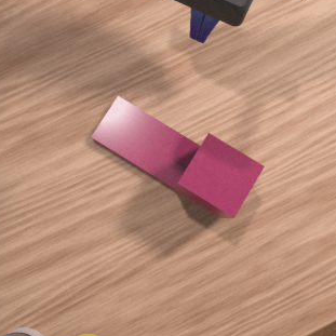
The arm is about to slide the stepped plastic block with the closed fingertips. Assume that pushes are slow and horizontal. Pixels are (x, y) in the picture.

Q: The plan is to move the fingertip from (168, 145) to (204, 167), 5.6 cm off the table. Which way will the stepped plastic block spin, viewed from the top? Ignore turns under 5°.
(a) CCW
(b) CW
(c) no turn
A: c
